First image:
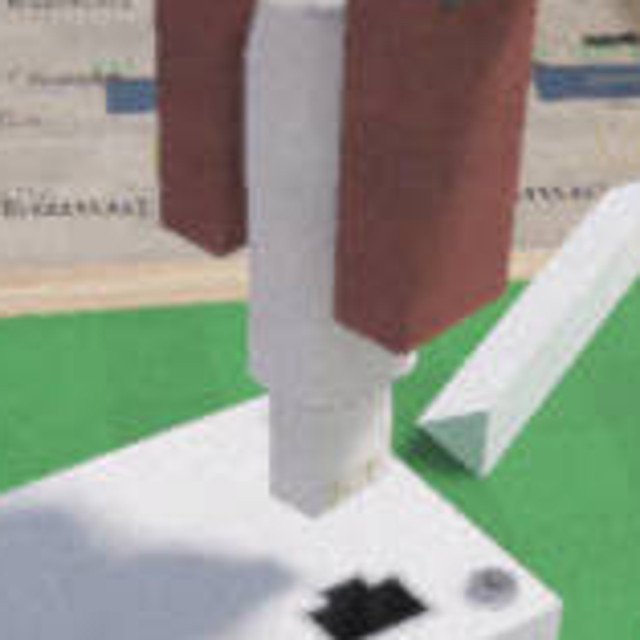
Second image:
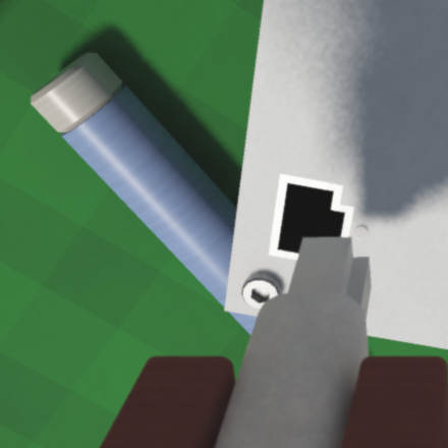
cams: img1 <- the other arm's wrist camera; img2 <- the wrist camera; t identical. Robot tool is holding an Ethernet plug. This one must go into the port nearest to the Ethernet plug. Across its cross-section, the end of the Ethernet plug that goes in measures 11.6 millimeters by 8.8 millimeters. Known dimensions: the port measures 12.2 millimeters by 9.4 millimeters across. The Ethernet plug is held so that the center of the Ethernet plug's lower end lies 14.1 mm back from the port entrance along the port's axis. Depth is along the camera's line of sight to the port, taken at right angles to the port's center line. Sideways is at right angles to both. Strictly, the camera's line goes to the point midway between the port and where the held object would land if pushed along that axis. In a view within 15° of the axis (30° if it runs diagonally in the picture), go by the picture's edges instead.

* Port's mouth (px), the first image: (368, 612)
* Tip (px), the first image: (329, 487)
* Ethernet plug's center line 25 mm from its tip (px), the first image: (334, 282)
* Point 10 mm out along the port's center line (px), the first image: (372, 542)
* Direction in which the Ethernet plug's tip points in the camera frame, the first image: [0.00, 0.77, 0.64]
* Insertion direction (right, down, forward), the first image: [-0.01, 0.74, 0.67]
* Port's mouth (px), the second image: (305, 220)
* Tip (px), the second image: (330, 271)
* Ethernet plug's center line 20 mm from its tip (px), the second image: (308, 369)
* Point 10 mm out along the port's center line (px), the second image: (291, 257)
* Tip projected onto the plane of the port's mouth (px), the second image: (346, 219)
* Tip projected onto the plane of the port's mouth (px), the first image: (325, 587)

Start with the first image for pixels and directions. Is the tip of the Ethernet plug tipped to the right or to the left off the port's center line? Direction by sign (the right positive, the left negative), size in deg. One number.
0.7

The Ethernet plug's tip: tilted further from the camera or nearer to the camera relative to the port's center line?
Nearer

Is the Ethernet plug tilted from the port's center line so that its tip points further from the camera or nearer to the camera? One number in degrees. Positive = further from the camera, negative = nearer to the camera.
-2.4

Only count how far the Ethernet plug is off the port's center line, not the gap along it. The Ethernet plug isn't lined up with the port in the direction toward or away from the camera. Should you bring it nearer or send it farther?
Nearer

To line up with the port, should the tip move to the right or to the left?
Right

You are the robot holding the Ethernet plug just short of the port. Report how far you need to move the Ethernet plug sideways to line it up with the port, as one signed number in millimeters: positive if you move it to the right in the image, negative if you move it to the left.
+4.9 mm

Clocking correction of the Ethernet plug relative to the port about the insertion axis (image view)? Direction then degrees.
CW 12.4 deg

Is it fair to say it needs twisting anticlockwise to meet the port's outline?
No

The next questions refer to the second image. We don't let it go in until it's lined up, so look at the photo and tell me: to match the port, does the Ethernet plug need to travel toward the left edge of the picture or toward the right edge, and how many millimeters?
Toward the left edge, 5.9 mm
